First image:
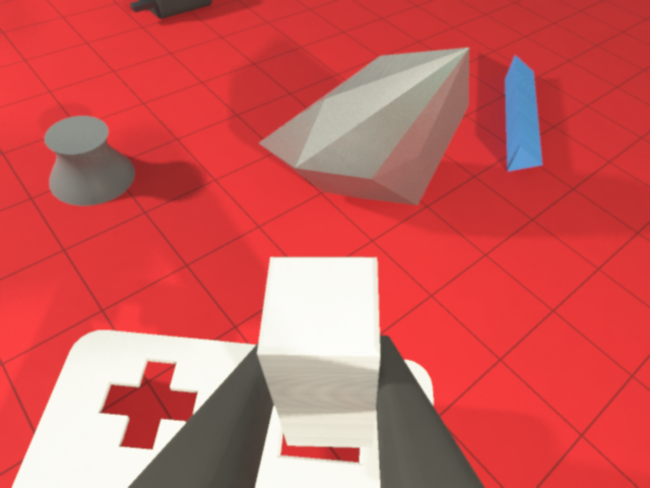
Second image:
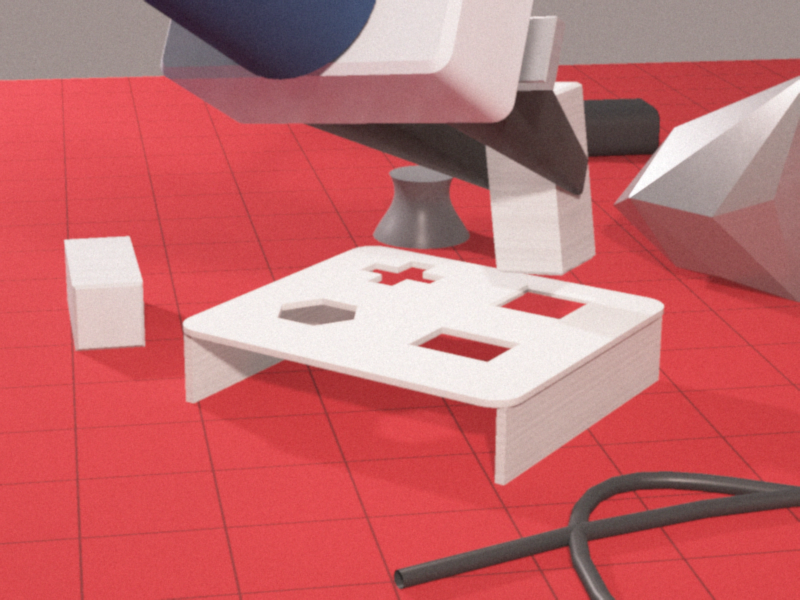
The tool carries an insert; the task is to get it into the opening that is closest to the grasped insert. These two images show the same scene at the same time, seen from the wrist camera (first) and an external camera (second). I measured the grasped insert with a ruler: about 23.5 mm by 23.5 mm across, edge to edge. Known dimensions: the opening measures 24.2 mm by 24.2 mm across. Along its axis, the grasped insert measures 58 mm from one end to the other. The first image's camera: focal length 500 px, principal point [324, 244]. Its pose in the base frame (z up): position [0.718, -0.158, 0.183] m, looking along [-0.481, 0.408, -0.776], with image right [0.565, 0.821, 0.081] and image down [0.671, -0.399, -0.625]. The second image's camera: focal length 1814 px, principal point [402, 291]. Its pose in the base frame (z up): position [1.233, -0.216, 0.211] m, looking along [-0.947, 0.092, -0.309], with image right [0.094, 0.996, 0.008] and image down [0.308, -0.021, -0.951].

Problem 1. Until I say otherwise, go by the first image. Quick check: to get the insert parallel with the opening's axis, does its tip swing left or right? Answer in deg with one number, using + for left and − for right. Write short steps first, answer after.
Tip at [331, 406]
50 mm back along its center line: [322, 318]
If it were straight, that would be at [352, 319]
The difference has a component of 29.2 px left
At about 4.63 px/mm, that's 29.2 / 4.63 = 6.3 mm
Its back end leans asin(6.3 / 50) = 7° that way, so its tip points right
Answer: 7
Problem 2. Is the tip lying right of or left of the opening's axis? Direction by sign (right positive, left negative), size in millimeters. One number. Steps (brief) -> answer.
Tip at [331, 406], opening at [323, 418]
Gap along the axis ≈ 12.8 mm
Pushed straight in, it lands at [327, 421]
Its miss has a component of 5.1 px right
Scale that way ≈ 3.19 px/mm
Offset = 5.1 / 3.19 = 1.6 mm
Answer: 1.6
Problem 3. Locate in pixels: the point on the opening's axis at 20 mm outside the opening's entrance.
[328, 393]
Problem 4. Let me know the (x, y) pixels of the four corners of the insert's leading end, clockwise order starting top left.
[298, 371], [367, 372], [368, 444], [292, 442]
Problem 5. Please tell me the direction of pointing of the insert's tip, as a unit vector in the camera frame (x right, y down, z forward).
[0.05, 0.63, 0.78]
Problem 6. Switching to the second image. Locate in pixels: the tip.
[546, 265]
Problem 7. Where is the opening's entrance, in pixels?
[543, 301]
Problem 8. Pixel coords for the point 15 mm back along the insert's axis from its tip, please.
[542, 220]
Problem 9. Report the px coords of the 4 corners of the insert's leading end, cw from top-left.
[502, 272], [532, 256], [591, 258], [561, 275]
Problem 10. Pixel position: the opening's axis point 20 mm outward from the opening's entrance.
[545, 242]
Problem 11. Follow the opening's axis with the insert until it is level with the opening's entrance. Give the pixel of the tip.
[545, 303]
